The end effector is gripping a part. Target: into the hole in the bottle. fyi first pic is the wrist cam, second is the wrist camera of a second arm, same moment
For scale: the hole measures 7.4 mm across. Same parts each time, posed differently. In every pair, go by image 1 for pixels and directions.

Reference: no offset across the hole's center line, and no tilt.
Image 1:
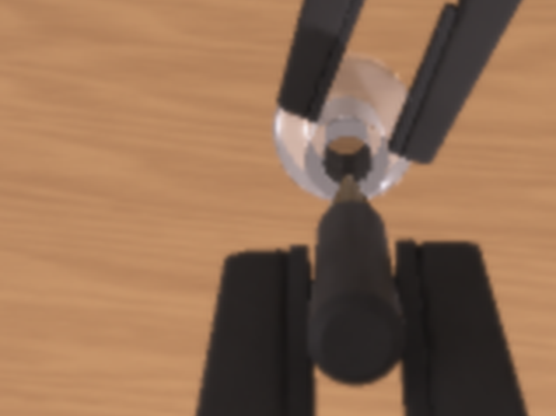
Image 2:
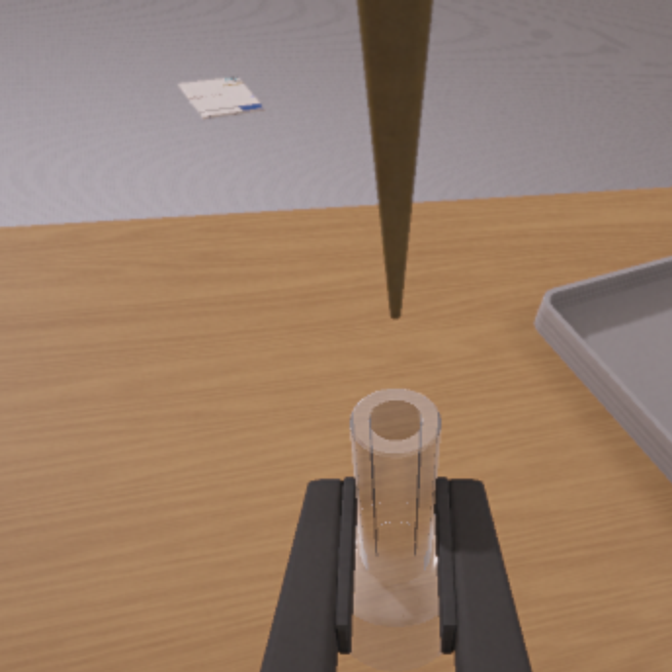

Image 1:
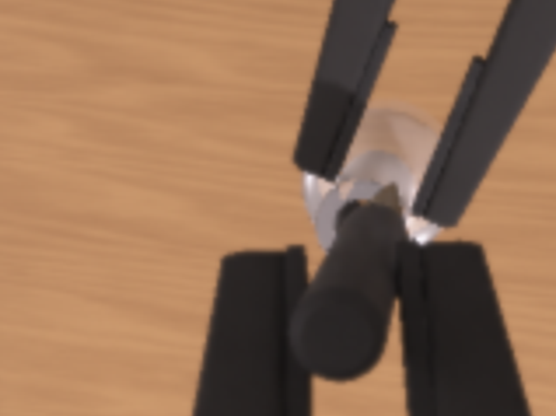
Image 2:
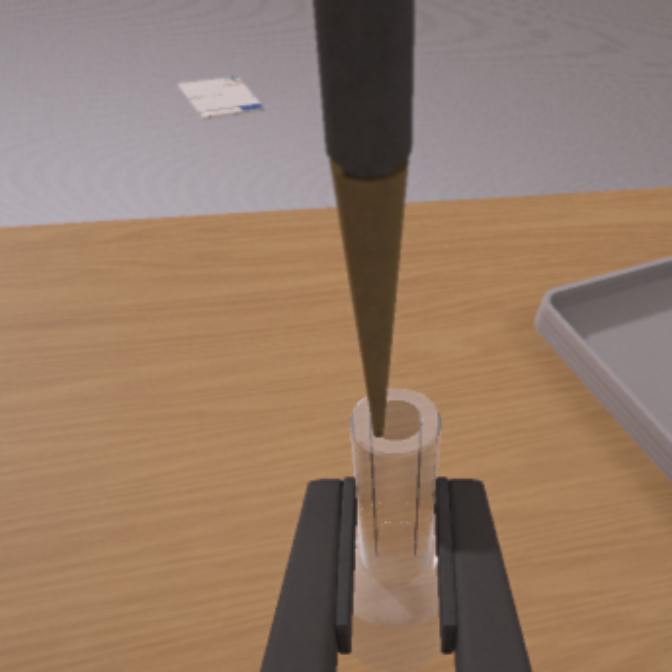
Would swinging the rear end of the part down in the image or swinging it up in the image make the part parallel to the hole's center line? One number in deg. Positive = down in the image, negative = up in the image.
0
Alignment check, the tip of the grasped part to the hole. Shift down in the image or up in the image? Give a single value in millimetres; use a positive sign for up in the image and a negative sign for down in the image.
-6.2
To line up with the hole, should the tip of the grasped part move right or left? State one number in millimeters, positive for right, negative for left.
-4.7
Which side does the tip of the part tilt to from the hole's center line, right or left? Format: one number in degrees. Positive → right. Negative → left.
0
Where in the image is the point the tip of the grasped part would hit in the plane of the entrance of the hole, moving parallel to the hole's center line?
(395, 181)

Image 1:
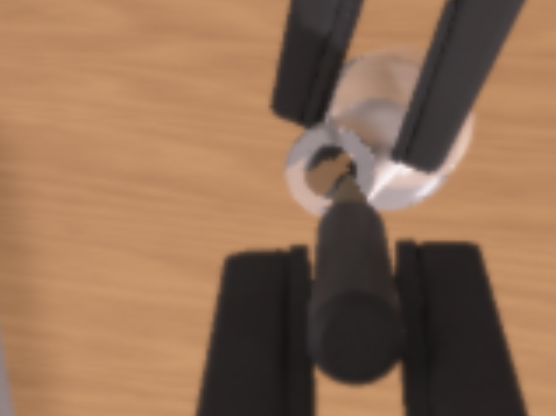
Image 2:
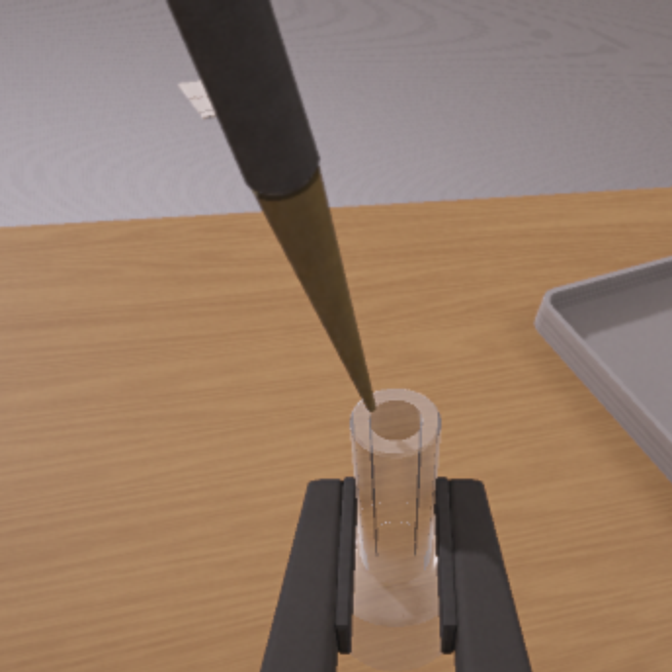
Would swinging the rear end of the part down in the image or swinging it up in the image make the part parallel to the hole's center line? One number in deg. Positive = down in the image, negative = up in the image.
1
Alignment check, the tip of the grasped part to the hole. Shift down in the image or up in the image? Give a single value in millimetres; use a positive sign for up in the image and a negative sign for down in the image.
0.4
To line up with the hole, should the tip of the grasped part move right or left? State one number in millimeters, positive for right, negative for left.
-3.2
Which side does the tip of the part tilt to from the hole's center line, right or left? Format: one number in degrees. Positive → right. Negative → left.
-12
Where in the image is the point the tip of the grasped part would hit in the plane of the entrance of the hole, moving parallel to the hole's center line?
(353, 175)
